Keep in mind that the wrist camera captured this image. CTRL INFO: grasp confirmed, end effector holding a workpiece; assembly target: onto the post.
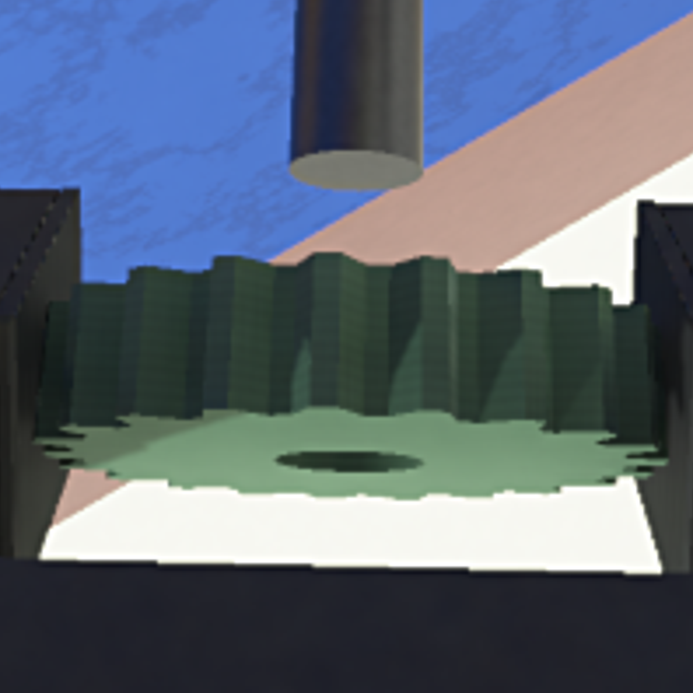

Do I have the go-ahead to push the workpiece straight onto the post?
Yes. It's lined up and straight, so push it straight on.
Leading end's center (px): (352, 330)
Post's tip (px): (355, 171)
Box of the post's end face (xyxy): [288, 150, 422, 191]
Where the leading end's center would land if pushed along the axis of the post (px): (355, 171)
